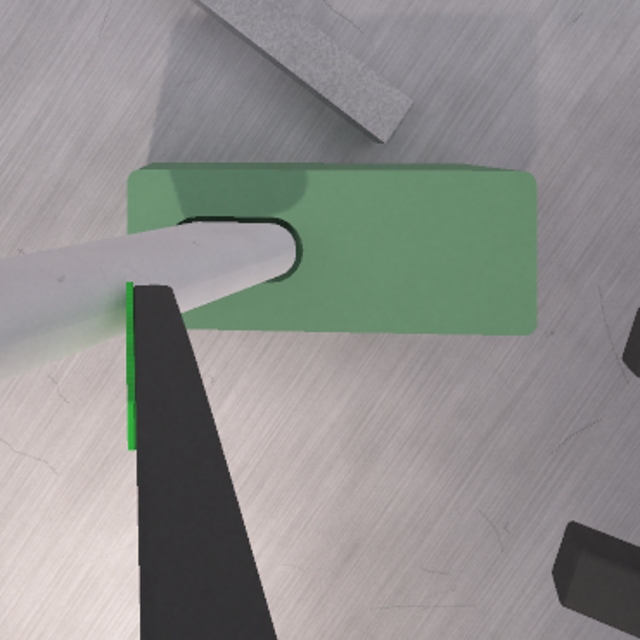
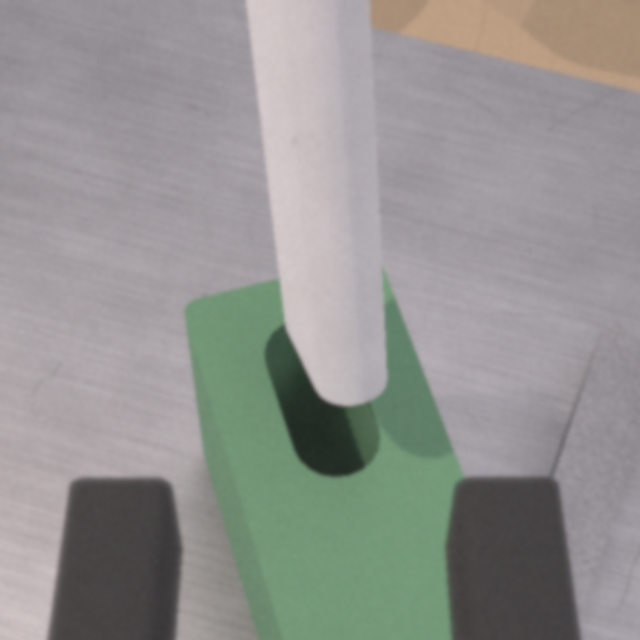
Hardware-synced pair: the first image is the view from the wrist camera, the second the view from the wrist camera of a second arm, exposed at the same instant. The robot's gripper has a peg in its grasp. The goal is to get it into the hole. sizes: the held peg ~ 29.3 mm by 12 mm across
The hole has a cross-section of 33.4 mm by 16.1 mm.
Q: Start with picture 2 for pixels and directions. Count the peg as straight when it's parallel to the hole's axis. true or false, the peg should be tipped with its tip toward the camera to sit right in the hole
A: false
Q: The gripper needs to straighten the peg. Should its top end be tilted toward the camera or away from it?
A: toward
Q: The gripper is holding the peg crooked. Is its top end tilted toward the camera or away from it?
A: away
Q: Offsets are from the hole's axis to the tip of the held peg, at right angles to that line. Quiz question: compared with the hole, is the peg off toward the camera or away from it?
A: Away from it
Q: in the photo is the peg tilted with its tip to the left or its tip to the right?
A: right
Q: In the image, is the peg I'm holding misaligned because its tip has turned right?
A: Yes
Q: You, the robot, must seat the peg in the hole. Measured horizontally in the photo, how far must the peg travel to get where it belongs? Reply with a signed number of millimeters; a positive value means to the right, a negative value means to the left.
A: -1.7 mm
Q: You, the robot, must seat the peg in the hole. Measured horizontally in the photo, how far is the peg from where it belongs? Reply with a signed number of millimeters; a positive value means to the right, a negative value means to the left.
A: +1.7 mm
